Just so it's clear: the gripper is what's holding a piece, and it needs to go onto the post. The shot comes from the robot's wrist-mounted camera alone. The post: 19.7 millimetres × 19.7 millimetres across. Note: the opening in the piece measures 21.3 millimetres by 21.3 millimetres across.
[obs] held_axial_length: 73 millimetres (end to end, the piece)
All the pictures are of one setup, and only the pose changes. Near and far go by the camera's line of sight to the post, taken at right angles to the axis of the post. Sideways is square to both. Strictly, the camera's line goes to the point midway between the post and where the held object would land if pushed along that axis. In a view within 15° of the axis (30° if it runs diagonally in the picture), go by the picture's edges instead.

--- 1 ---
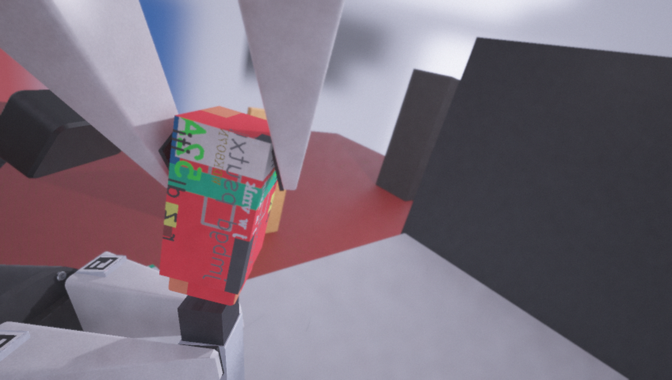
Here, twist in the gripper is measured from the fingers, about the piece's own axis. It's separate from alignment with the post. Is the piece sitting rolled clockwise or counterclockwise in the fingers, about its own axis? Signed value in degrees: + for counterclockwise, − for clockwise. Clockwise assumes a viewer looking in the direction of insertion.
0
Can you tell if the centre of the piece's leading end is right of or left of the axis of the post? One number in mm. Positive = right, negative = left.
2

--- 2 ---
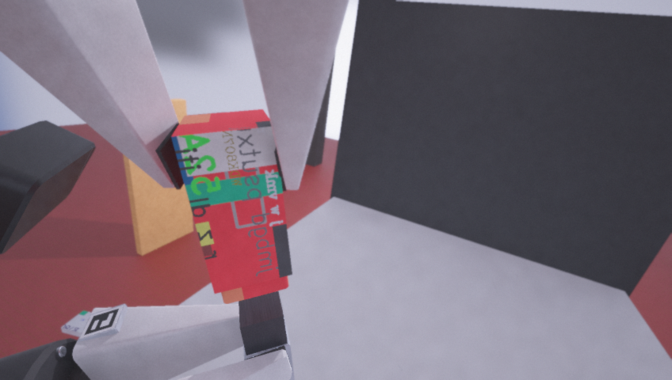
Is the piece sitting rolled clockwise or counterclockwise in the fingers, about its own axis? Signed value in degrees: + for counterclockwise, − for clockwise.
21
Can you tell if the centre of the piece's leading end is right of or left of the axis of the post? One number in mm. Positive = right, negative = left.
0

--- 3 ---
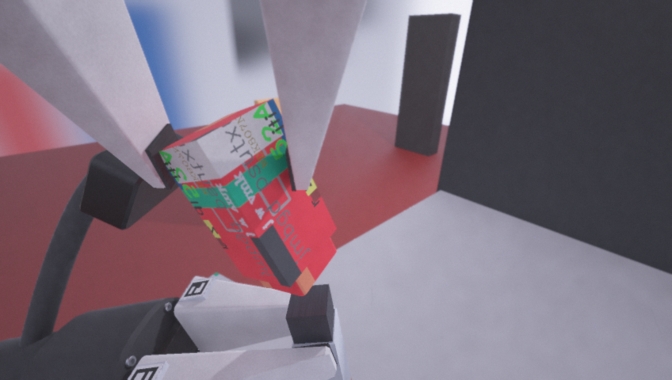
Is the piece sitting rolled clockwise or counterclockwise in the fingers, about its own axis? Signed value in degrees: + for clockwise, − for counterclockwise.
31
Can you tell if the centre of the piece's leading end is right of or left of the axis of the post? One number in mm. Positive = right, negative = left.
0

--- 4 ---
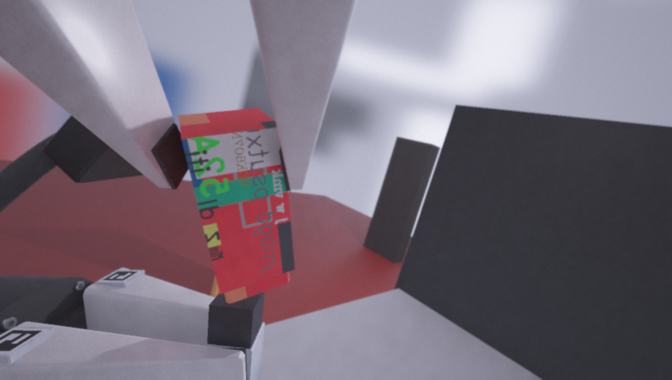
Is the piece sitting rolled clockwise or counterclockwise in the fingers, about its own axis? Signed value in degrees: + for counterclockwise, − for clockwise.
29
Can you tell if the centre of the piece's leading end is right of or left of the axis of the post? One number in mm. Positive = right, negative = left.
6

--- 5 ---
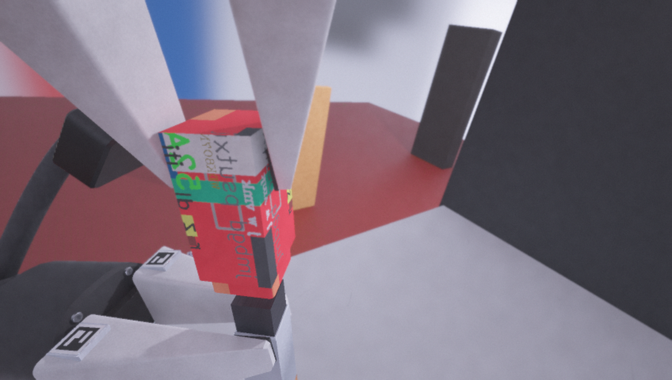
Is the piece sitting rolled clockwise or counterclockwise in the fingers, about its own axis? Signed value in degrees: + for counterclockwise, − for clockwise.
-6
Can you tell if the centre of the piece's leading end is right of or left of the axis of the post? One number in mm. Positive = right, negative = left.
0
